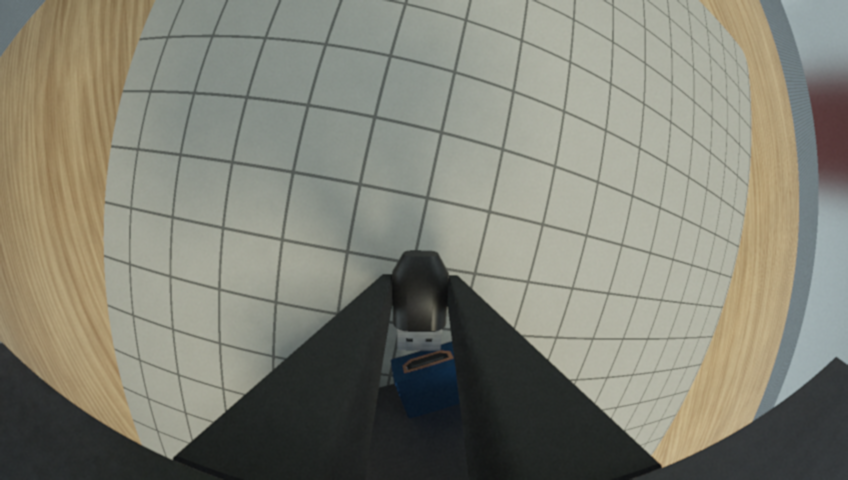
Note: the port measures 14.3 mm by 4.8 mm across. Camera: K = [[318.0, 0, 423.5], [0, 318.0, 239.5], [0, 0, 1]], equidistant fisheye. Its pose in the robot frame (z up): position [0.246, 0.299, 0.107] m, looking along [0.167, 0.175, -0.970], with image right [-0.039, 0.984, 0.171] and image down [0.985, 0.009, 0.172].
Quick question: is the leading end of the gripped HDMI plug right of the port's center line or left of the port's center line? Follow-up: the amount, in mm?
Left, 1.3 mm
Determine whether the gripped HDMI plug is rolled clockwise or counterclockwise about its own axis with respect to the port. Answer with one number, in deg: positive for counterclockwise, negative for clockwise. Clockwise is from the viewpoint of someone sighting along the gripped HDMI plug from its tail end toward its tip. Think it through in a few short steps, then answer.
Across its tip, its midline runs from x=398, y=346 to x=439, y=347
Matched to the port, that would run from x=398, y=348 to x=439, y=345
So it's rolled about 10° clockwise
So: -10
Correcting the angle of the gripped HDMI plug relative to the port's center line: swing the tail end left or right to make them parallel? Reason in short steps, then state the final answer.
Tip at x=419, y=347
30 mm back along its center line: x=420, y=263
If it were straight, that would be at x=394, y=264
The difference has a component of 24.9 px right
At about 3.31 px/mm, that's 24.9 / 3.31 = 7.5 mm
Its tail end leans asin(7.5 / 30) = 14° that way, so its tip points left
So: Left
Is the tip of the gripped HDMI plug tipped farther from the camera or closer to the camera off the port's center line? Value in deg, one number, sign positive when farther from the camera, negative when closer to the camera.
4
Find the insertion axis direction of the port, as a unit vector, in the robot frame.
[0.96, 0.28, 0.00]
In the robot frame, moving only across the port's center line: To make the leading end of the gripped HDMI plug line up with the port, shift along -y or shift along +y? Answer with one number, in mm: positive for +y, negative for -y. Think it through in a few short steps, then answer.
Move right ≈ 1.3 mm, along [-0.28, 0.96, 0.02]
Move farther from the camera ≈ -3.3 mm, along [-0.01, 0.02, -1.00]
y: 1.3 × 0.96 + -3.3 × 0.02 = 1.2 mm
So: 1.2
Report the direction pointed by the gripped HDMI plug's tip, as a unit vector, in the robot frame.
[1.00, 0.03, -0.08]
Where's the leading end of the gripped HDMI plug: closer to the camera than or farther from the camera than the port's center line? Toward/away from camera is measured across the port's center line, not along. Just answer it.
Farther
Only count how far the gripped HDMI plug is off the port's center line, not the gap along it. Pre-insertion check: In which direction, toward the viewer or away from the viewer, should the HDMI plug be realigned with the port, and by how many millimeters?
Toward the viewer, 3.3 mm
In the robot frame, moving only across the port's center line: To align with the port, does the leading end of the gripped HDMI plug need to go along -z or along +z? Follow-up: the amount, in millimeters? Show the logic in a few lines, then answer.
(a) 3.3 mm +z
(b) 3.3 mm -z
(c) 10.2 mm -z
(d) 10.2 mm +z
Move right ≈ 1.3 mm, along [-0.28, 0.96, 0.02]
Move farther from the camera ≈ -3.3 mm, along [-0.01, 0.02, -1.00]
z: 1.3 × 0.02 + -3.3 × -1.0 = 3.3 mm
So: a
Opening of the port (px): x=427, y=360
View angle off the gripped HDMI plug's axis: 56°
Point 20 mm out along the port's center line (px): x=411, y=308
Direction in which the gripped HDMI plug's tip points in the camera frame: [-0.02, 0.97, 0.25]
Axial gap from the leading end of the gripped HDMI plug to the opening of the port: 3.9 mm
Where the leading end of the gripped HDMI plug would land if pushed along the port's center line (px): x=421, y=356
